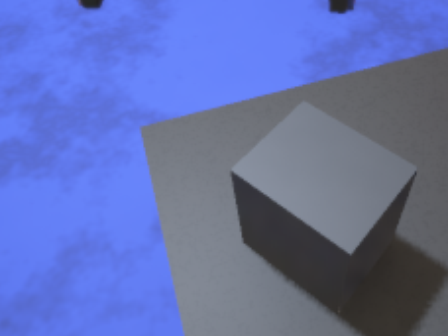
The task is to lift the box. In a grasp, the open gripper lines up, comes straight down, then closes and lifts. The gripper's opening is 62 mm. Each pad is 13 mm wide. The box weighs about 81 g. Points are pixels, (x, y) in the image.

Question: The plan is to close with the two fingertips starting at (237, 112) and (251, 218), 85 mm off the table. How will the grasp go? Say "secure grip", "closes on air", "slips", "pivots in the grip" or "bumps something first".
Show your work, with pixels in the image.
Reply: Way in: clear.
Between the pads: nothing. They close 7 mm short of it.
Answer: closes on air
